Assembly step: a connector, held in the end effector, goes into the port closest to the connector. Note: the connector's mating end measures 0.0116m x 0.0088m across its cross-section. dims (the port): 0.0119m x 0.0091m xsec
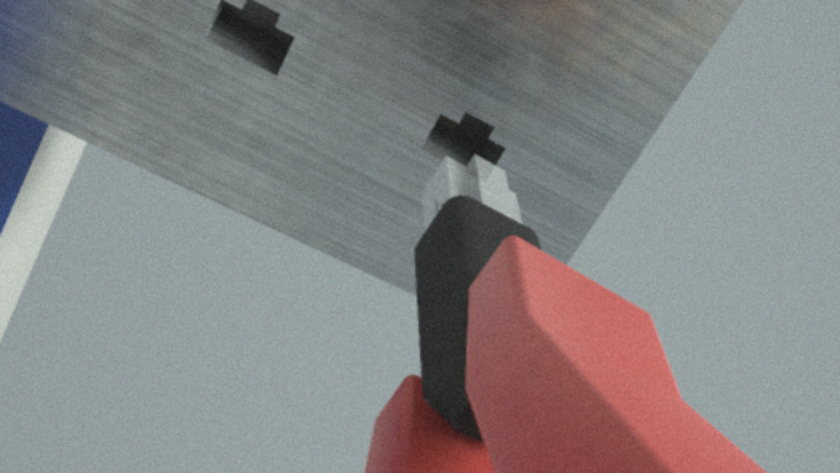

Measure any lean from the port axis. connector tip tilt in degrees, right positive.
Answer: -4
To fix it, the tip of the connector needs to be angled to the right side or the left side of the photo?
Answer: It needs to be angled to the right side.
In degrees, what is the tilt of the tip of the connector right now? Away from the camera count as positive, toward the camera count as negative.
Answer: -2°
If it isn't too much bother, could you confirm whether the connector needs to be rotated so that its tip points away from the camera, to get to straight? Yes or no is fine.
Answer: Yes
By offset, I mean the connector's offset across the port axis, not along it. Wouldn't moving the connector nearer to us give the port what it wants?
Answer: No
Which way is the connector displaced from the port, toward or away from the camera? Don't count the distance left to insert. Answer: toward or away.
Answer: toward
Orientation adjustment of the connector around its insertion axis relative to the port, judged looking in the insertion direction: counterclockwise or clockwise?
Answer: counterclockwise
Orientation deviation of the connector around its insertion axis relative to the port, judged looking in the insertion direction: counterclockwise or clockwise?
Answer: clockwise
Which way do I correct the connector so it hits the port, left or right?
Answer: left
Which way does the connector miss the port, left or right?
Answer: right
